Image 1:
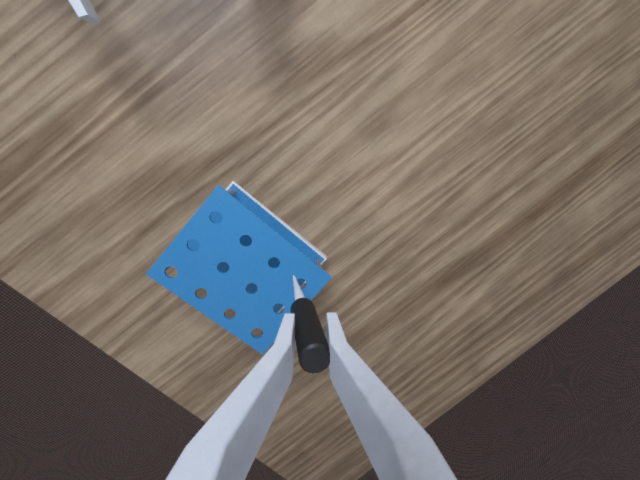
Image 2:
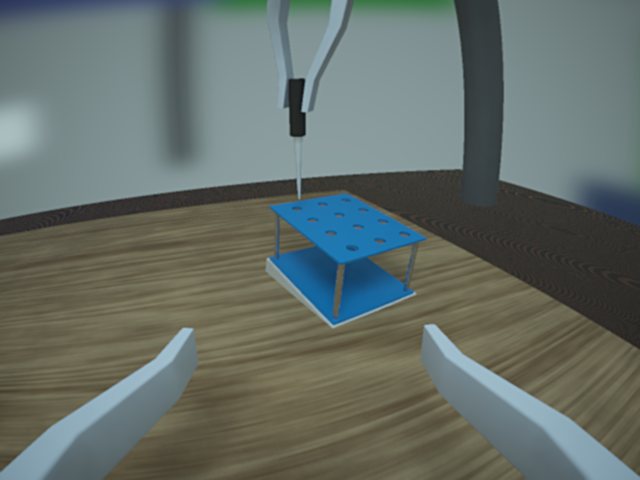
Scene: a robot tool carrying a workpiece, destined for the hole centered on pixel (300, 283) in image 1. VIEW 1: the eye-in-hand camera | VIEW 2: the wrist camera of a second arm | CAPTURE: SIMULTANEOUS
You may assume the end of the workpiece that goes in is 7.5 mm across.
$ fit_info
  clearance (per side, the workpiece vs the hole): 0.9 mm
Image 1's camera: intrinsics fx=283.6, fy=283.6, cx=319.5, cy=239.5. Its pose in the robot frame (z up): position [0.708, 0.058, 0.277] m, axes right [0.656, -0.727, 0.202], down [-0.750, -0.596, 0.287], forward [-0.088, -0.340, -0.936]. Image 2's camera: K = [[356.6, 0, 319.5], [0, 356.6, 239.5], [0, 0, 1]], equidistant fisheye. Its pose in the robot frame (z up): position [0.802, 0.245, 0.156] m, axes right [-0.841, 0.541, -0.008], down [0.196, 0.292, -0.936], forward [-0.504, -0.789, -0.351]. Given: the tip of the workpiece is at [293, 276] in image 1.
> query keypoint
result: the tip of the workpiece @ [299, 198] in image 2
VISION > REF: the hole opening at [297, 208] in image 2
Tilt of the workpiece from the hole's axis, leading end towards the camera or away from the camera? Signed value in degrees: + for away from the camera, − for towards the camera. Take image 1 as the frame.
-0.5
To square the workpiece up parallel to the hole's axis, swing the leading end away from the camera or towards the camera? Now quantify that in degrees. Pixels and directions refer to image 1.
Away, 0.5°
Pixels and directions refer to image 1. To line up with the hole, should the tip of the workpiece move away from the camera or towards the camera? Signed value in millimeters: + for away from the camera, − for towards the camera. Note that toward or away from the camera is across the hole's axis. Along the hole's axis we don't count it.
12
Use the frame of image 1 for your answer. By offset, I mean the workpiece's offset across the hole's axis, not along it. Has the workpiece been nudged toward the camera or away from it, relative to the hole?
Toward it
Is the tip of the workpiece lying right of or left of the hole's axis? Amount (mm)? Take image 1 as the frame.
Left, 5 mm
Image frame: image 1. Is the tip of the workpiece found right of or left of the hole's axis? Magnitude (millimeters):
Left, 5 mm
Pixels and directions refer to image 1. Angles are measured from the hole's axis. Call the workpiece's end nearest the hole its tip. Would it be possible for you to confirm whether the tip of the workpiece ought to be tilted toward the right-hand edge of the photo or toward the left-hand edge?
It ought to be tilted toward the right-hand edge.
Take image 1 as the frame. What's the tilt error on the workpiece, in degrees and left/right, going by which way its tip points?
4.2° left
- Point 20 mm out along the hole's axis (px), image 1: [301, 293]
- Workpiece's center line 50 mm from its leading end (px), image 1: [301, 304]
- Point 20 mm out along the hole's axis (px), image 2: [298, 187]
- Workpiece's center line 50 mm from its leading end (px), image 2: [297, 141]
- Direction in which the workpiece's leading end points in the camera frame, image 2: [0.00, 0.90, 0.43]
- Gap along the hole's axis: 15 mm
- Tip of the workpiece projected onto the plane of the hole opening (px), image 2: [298, 214]
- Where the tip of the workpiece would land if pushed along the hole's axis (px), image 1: [293, 270]
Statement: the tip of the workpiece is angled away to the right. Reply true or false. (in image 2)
true
